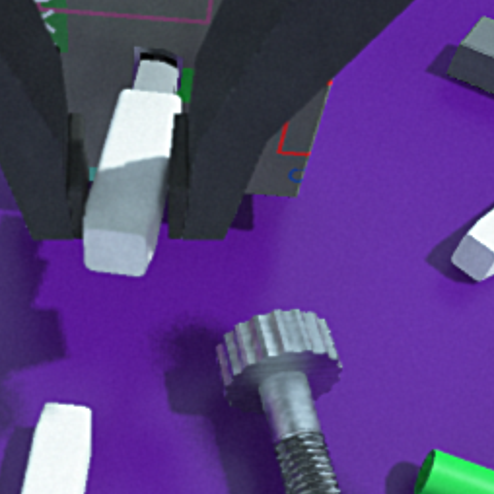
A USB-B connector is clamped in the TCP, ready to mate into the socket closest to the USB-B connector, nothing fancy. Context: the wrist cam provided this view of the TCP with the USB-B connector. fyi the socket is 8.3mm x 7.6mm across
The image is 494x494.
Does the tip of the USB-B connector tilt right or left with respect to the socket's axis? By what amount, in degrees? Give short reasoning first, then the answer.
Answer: Tip at (159, 79)
30 mm back along its center line: (134, 176)
If it were straight, that would be at (149, 185)
The difference has a component of 15.7 px left
At about 5.66 px/mm, that's 15.7 / 5.66 = 2.8 mm
Its back end leans asin(2.8 / 30) = 5° that way, so its tip points right
So: 5° right
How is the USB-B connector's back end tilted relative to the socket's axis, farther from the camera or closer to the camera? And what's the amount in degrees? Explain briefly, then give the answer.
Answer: Tip at (159, 79)
30 mm back along its center line: (134, 176)
If it were straight, that would be at (149, 185)
The difference has a component of 6.7 px closer to the camera
At about 4.34 px/mm, that's 6.7 / 4.34 = 1.5 mm
Its back end leans asin(1.5 / 30) = 3° that way, so its tip points farther from the camera
So: 3° closer
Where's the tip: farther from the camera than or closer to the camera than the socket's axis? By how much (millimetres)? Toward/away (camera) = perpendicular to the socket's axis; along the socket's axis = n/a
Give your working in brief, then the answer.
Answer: Tip at (159, 79), socket at (157, 72)
Gap along the axis ≈ 4.0 mm
Pushed straight in, it lands at (160, 67)
Its miss has a component of 5.1 px closer to the camera
Scale that way ≈ 4.42 px/mm
Offset = 5.1 / 4.42 = 1.2 mm
So: 1.2 mm closer
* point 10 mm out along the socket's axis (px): (154, 103)
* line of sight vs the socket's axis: 35°
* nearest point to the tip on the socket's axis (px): (156, 84)
